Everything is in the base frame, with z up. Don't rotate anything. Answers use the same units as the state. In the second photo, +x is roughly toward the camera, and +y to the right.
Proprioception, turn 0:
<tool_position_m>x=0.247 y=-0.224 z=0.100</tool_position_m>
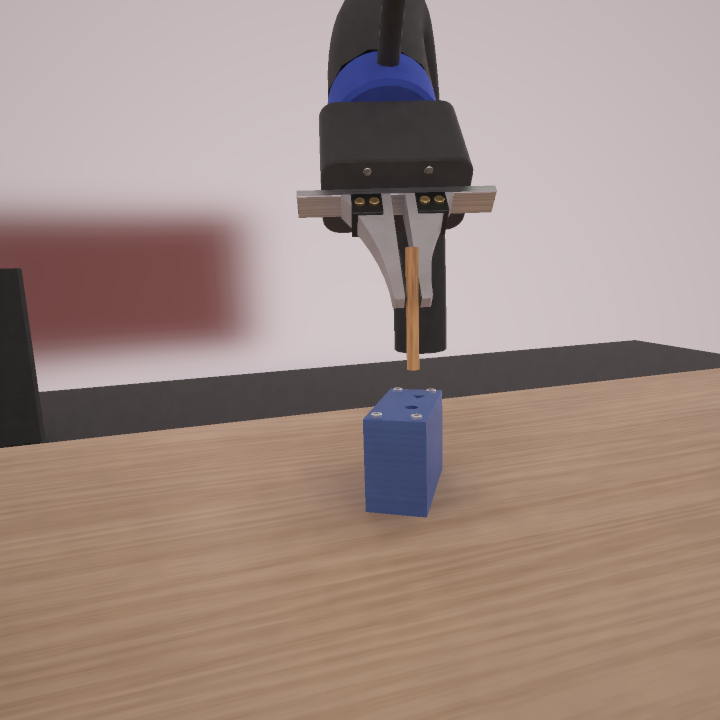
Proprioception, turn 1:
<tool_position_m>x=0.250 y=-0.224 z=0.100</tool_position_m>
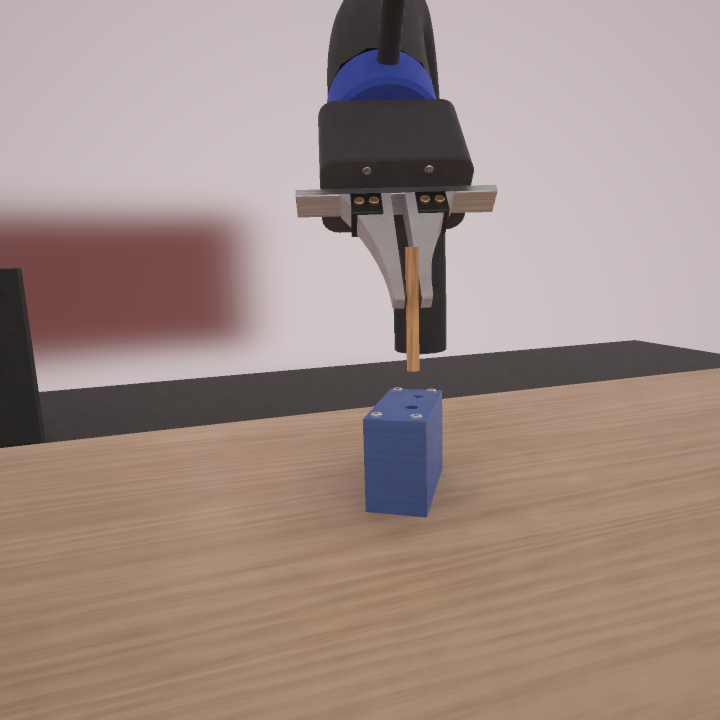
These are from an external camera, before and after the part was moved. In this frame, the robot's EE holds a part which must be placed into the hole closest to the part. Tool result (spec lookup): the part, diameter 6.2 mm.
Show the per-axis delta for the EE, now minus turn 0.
x=0.003 y=0.000 z=0.000
